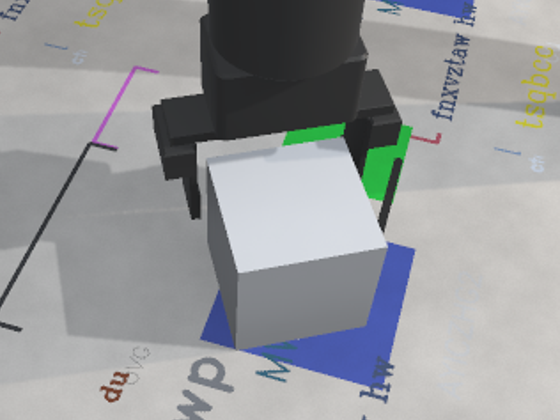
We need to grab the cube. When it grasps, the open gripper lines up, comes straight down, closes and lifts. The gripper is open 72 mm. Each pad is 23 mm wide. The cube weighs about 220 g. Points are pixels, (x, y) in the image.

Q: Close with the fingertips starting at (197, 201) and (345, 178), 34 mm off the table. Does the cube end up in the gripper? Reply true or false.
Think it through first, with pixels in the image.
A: Way in: clear.
The fingers overlap it by 29 mm from their tips.
Width at the pads: 62 mm
Once gripped, the pads press on it head-on.
Weight: about 220 g
Center of mass: (288, 245), 29 mm horizontally from the middle of where it's gripped
The pads can hold that.
Answer: true
